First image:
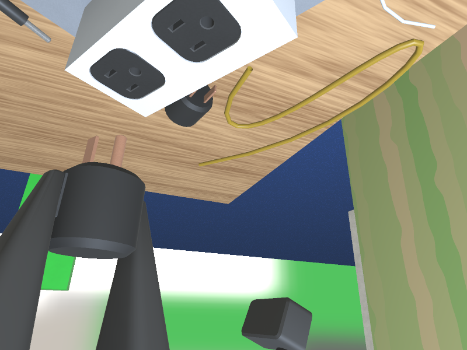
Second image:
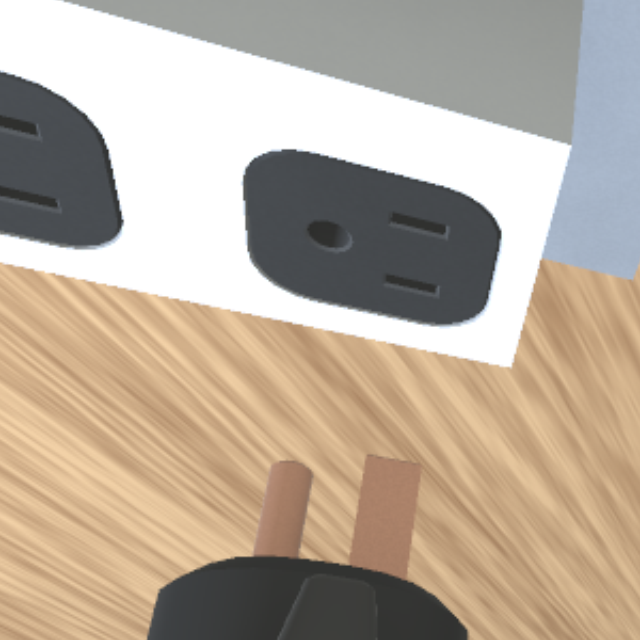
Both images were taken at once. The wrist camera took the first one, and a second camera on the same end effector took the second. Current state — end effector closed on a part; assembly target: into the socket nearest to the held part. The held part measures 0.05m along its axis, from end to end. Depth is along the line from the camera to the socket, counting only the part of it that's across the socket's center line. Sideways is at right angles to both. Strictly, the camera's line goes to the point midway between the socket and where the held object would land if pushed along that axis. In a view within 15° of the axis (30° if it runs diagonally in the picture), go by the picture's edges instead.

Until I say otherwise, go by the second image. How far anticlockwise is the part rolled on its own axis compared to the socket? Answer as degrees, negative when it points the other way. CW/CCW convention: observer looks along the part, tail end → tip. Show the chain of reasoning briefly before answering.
Across its tip, its midline runs from (271, 464) to (414, 490)
Matched to the socket, that would run from (271, 465) to (414, 489)
So it's rolled about 2° clockwise
Answer: -2

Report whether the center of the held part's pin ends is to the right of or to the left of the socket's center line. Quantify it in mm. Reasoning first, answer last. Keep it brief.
Tip at (344, 477), socket at (375, 247)
Gap along the axis ≈ 35.9 mm
Pushed straight in, it lands at (383, 249)
Its miss has a component of 8.5 px to the right
Scale that way ≈ 8.07 px/mm
Offset = 8.5 / 8.07 = 1.1 mm
Answer: right, 1.1 mm
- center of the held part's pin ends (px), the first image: (113, 140)
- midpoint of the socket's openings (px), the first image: (128, 76)
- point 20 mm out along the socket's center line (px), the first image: (120, 110)
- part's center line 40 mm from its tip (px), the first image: (94, 228)
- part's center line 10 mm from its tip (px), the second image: (332, 550)
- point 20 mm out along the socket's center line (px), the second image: (354, 369)
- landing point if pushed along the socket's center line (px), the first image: (126, 77)
